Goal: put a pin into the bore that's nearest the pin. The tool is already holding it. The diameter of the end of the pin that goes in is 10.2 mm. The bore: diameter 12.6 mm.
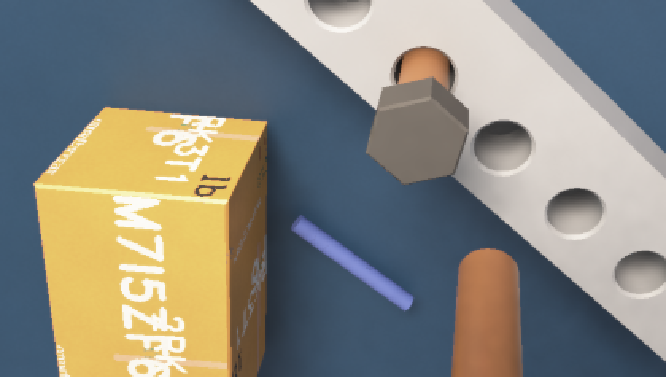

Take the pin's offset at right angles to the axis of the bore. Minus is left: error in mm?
-4.2 mm

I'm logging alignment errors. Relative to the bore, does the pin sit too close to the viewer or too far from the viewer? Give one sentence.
It sits too far from the viewer.

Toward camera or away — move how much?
0.9 mm toward the camera.

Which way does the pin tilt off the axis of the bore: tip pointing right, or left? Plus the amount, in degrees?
2 degrees right

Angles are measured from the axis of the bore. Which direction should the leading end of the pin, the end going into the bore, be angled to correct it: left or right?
left

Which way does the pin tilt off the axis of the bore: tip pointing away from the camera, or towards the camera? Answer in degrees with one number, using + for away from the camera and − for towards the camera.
0

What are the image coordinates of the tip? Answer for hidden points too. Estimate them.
(488,272)

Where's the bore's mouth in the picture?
(503,148)

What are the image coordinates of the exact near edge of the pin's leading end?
(486,248)

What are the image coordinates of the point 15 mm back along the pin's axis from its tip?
(487,345)

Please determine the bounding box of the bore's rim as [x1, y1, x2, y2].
[473, 123, 532, 173]

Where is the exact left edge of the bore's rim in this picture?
(473,150)

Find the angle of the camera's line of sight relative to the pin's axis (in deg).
42

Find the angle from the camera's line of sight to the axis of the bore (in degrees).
33

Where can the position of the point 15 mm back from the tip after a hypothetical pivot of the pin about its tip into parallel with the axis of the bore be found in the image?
(491,345)

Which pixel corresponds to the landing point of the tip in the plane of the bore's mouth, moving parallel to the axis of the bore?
(483,153)

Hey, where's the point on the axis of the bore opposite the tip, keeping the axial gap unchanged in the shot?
(513,267)
